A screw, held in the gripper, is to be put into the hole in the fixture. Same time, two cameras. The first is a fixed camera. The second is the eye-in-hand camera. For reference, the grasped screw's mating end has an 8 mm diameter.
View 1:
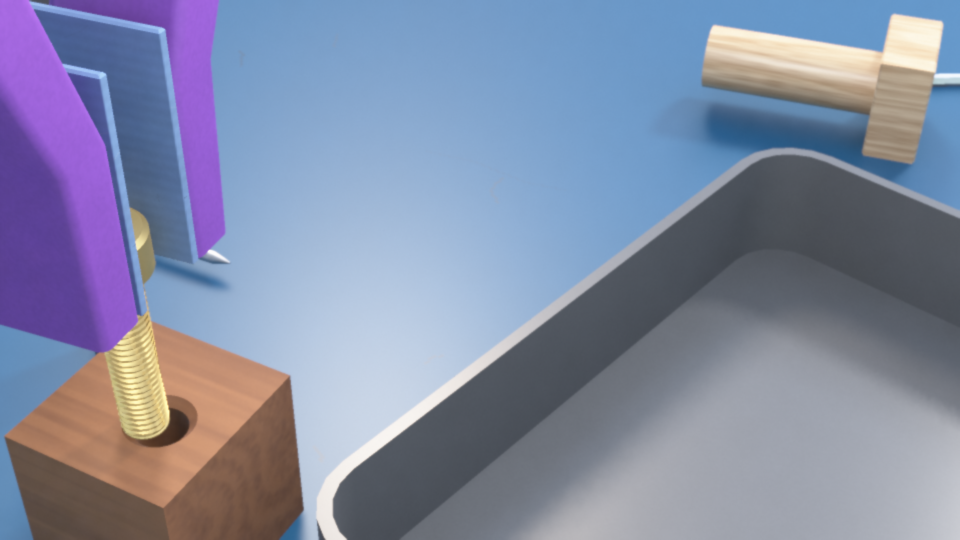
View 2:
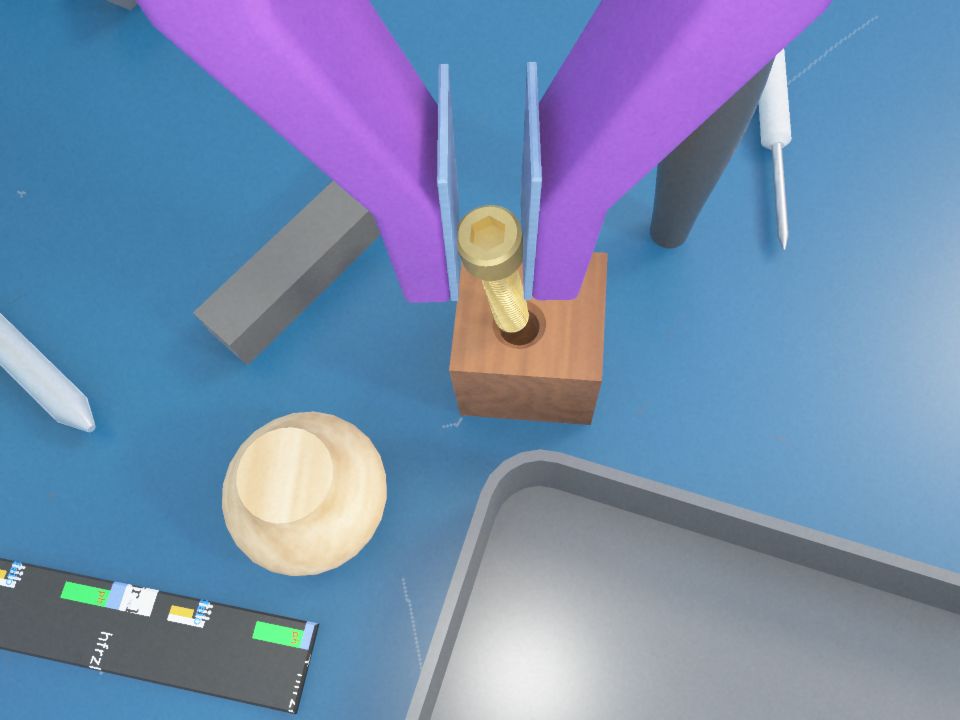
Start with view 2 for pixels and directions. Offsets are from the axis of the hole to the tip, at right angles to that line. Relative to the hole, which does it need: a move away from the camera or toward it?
toward
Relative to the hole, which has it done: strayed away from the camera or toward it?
away
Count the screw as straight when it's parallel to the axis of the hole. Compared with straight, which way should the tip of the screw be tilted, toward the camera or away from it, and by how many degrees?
Toward the camera, 3°
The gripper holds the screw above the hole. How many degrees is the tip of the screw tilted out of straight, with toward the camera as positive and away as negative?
-3°
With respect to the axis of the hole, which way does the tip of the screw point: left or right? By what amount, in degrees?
5 degrees right
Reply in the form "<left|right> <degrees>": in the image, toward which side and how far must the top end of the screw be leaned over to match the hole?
right 5
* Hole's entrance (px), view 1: (159, 420)
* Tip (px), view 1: (145, 422)
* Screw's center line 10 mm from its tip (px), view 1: (137, 382)
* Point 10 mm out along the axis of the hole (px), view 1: (151, 376)
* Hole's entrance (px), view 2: (519, 324)
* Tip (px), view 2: (512, 317)
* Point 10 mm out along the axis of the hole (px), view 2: (518, 305)
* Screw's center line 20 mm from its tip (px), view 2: (502, 283)
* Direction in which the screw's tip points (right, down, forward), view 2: [0.14, 0.30, 0.94]
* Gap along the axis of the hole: 1 mm
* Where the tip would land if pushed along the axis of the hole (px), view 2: (512, 318)
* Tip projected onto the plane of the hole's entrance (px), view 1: (146, 424)
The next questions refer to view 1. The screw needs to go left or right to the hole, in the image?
Right
